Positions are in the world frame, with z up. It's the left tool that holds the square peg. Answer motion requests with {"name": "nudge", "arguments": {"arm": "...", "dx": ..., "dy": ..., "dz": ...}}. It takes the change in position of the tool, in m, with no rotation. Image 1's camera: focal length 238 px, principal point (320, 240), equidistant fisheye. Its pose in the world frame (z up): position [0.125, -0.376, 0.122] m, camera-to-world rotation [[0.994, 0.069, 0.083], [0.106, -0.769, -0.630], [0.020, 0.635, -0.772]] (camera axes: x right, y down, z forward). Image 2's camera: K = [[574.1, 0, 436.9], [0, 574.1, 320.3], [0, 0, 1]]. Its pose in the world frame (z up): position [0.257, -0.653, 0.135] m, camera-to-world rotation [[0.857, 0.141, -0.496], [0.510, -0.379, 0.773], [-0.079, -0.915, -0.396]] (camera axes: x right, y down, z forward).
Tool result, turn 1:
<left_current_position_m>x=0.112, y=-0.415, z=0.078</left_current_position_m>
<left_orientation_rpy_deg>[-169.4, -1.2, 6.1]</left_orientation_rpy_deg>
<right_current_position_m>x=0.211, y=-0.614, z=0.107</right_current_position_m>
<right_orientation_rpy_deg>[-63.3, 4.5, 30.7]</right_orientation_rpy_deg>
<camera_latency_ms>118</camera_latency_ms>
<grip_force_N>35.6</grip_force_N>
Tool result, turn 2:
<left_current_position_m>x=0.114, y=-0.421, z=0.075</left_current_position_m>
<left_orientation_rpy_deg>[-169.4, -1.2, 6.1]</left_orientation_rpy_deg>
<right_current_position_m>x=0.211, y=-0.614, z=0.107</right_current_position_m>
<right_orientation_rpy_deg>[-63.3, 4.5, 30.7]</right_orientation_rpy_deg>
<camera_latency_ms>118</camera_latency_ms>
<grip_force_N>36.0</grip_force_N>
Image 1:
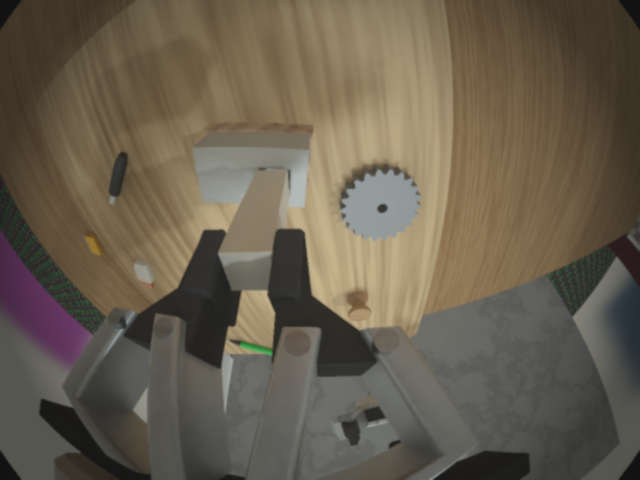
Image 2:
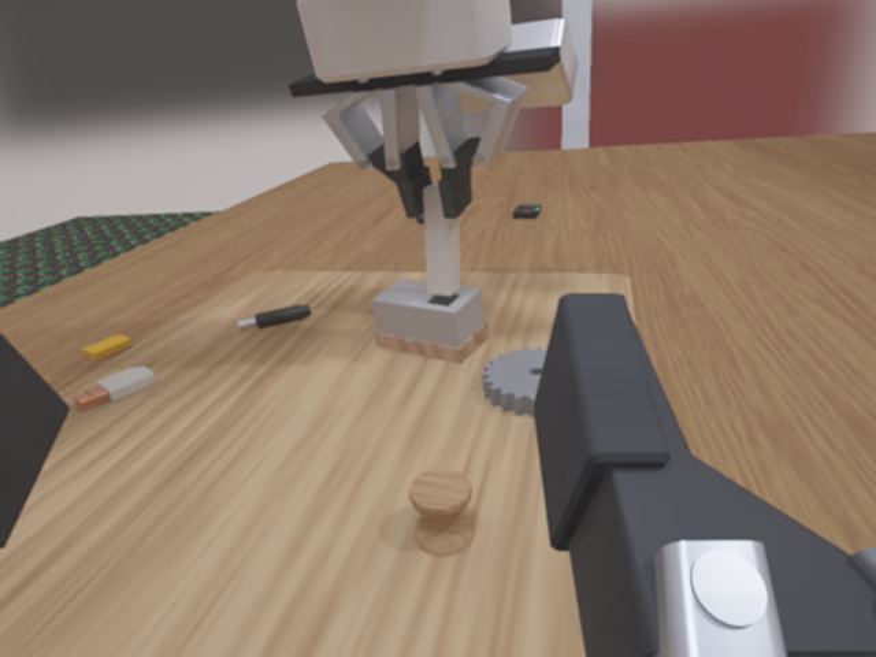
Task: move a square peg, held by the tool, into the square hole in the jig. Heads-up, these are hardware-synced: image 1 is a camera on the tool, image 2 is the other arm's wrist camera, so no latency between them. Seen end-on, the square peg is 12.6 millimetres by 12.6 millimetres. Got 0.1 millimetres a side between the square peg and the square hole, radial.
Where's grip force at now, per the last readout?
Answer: 36.0 N

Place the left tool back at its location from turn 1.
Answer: {"name": "nudge", "arguments": {"arm": "left", "dx": -0.002, "dy": 0.006, "dz": 0.003}}
